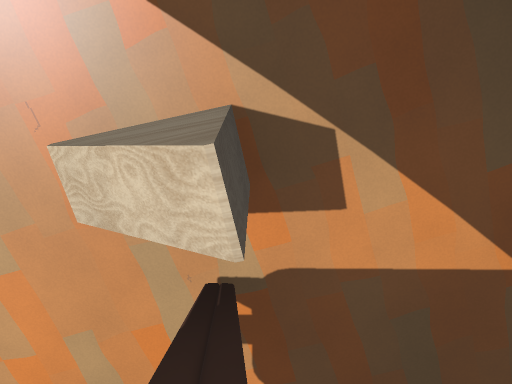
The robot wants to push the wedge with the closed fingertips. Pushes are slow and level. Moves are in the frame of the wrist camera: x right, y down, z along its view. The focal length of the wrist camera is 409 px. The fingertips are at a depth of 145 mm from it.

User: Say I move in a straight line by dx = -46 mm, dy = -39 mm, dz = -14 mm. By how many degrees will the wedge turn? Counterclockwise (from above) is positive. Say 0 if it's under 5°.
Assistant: -27

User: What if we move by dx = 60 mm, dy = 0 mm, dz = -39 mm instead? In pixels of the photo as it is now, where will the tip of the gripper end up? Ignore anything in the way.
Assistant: (438, 324)

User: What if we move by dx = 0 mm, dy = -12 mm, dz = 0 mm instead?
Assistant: (219, 255)
